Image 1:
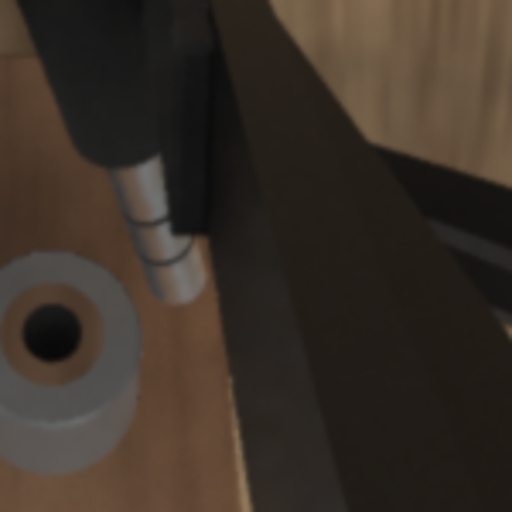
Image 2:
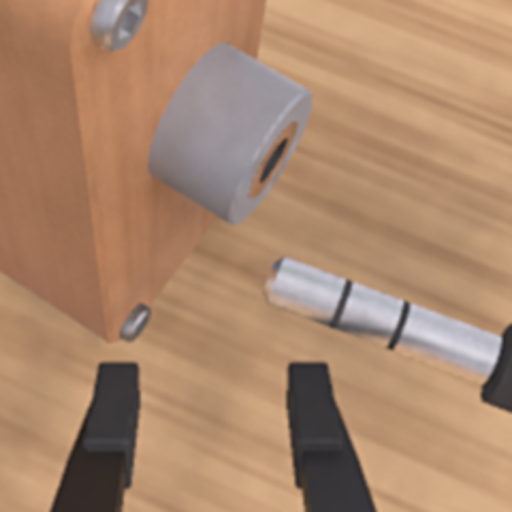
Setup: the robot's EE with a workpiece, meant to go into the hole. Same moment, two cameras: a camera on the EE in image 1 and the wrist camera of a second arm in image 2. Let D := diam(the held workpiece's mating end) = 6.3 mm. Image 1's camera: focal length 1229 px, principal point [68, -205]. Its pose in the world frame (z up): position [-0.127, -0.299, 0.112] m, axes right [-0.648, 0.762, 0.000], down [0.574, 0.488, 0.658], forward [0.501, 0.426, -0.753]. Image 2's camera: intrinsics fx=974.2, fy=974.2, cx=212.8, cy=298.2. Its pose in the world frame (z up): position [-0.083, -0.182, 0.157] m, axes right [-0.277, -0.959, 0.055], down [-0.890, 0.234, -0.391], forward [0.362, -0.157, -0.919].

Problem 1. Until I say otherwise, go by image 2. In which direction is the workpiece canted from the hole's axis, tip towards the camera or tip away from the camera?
towards
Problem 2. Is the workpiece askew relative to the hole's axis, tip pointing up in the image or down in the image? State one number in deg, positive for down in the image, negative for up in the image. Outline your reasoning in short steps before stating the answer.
Tip at [269, 277]
30 mm back along its center line: [497, 362]
If it were straight, that would be at [479, 408]
The difference has a component of 47.5 px up in the image
At about 8.25 px/mm, that's 47.5 / 8.25 = 5.8 mm
Its tail end leans asin(5.8 / 30) = 11° that way, so its tip points down in the image
Answer: 11
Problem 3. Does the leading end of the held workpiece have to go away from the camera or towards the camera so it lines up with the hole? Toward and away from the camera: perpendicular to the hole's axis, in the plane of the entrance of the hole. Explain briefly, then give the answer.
Image 2: tip at [269, 277], hole at [273, 160]
Image 1: tip at [178, 280], hole at [52, 332]
Let g be the gap along the axis, d the offset away from image 2's camera, and s the offset downward in image 2
s ≈ 13.0 mm
In image 2 it looks 7.0 mm out along the axis: 0.98 g + 0.2 d - 0.01 s = 7.0
In image 1 it looks 4.8 mm out along the axis: 0.43 g + 0.82 d + 0.39 s = 4.8
Solving: g = 8.2 mm, d = -4.6 mm
Answer: away
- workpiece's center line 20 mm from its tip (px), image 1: [143, 178]
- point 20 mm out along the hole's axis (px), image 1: [50, 240]
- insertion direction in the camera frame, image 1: [0.00, 0.75, 0.66]
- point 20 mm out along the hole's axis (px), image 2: [406, 239]
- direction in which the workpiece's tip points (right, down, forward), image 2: [-0.93, -0.35, 0.07]
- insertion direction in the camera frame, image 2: [-0.83, -0.53, 0.17]
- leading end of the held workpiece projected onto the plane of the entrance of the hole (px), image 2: [214, 243]
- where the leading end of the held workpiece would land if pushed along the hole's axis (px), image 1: [173, 316]
